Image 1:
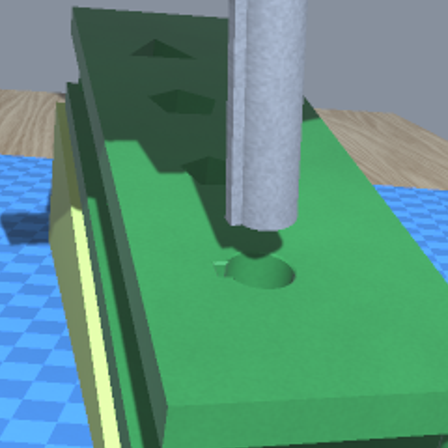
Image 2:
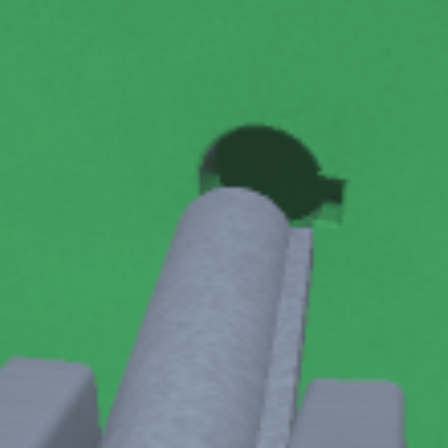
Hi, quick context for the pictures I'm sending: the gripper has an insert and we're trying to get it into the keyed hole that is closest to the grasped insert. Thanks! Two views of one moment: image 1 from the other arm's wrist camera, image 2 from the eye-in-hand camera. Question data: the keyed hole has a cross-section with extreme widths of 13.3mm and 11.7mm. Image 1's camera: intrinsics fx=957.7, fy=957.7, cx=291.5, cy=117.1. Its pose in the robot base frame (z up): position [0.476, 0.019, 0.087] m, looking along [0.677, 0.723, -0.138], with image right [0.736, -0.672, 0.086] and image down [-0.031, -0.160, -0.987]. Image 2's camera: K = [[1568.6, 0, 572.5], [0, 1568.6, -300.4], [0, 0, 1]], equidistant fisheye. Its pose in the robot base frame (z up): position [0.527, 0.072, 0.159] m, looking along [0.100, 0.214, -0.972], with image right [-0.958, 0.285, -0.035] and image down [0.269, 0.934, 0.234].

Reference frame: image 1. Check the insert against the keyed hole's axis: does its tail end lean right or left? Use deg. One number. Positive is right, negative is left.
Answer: -6
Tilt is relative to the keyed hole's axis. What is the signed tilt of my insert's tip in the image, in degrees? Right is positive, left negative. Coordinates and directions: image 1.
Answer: 6°
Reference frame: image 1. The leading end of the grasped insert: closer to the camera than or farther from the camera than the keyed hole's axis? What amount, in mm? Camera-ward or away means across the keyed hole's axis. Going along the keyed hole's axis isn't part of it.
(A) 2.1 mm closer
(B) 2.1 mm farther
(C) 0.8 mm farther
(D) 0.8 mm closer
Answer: B
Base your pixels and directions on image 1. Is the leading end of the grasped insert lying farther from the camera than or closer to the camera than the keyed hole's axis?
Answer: farther
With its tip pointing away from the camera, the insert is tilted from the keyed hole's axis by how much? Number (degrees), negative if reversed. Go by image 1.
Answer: 2
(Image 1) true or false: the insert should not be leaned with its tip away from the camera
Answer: true
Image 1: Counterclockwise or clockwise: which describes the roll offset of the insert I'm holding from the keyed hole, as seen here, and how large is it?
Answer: Counterclockwise, 9°.
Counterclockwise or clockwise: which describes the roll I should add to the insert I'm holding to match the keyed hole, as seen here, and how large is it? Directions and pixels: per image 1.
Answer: Clockwise, 9°.
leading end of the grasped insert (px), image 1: (266,215)
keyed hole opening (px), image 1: (260,269)
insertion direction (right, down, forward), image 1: [-0.15, 0.92, 0.36]
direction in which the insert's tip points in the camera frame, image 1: [-0.04, 0.92, 0.39]
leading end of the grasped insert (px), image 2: (235,242)
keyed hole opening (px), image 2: (260,189)
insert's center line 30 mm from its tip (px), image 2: (196,395)
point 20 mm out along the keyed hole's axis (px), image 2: (211,265)
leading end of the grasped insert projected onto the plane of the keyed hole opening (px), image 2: (255,210)
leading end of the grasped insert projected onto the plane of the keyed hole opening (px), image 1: (258,262)
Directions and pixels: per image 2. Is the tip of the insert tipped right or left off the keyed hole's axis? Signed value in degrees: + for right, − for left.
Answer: -7
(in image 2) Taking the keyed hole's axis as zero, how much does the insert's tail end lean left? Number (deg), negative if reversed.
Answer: -7
